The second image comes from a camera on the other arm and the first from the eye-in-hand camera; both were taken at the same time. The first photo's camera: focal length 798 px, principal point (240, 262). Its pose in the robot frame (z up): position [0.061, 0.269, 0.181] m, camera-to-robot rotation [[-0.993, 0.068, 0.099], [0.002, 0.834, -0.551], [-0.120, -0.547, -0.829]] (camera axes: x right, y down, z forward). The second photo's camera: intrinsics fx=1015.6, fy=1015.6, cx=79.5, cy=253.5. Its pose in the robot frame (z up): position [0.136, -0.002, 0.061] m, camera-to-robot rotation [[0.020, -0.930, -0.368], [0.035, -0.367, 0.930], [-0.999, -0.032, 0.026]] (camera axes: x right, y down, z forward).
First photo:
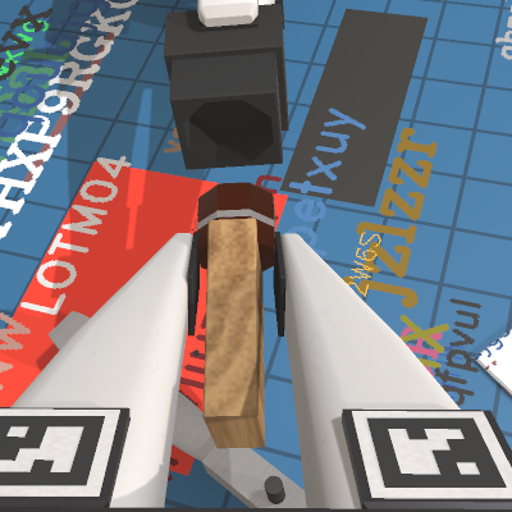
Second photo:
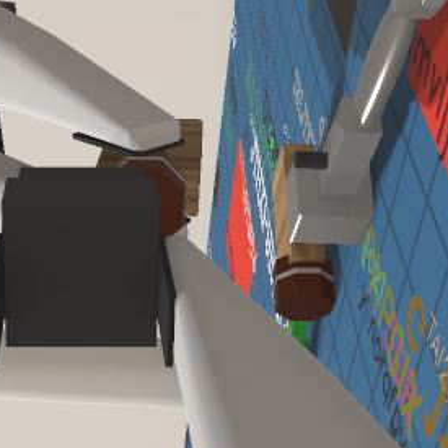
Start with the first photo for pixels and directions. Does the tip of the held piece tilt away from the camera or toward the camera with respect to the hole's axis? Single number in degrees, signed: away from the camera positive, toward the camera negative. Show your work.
If it were straight, the held piece would be seen about 50° from end-on
It's seen about 58° from end-on
Its back end leans 58 - 50 = 8° away from the camera, so its tip points toward the camera
Answer: -8

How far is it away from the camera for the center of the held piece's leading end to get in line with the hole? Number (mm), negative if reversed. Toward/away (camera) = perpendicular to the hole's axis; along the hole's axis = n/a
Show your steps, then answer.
The first photo: tip at (237, 202), hole at (228, 133)
The second photo: tip at (142, 210), hole at (80, 223)
Let g be the gap along the axis, d the offset away from the first photo's camera, and s the offset to the right in the first photo
s ≈ 1.8 mm
In the first photo it looks 13.7 mm out along the axis: 0.71 g + 0.7 d - 0.01 s = 13.7
In the second photo it looks 11.0 mm across the axis (right is positive): 0.99 d + 0.11 s = 11.0
Solving: g = 8.6 mm, d = 10.9 mm
Answer: -10.9

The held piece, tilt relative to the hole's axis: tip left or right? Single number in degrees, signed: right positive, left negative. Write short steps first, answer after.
Tip at (237, 202)
30 mm back along its center line: (236, 340)
If it were straight, that would be at (236, 331)
The difference has a component of 0.1 px right
At about 5.5 px/mm, that's 0.1 / 5.5 = 0.0 mm
Its back end leans asin(0.0 / 30) = 0° that way
Answer: 0

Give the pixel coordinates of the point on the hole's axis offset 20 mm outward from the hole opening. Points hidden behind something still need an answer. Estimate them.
(227, 212)

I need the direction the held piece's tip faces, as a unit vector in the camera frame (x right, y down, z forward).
[0.00, -0.88, 0.47]

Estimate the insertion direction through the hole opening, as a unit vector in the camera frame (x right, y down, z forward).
[0.00, -0.81, 0.58]

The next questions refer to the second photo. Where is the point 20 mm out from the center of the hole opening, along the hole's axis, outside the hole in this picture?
(80, 187)

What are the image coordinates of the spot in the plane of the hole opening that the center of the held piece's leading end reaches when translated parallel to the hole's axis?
(145, 226)

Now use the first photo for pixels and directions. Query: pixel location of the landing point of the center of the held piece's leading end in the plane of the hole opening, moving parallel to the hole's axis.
(237, 170)
